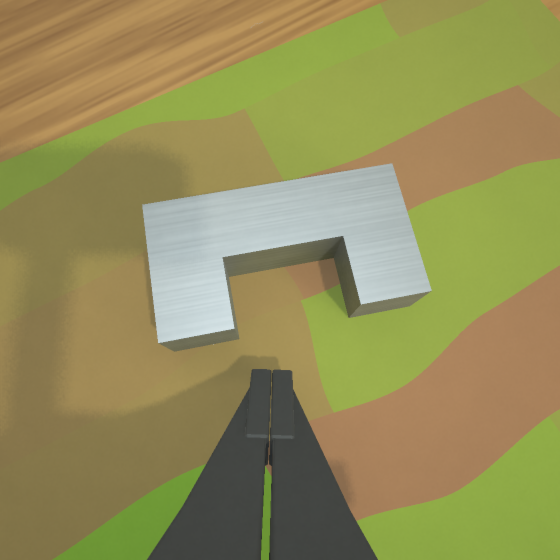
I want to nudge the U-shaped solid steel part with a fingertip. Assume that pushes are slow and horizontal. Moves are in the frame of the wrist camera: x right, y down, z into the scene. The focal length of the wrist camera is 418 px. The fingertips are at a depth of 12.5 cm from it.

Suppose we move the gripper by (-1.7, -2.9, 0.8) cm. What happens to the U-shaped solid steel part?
It slides, and turns clockwise by about 25° (seen from above).
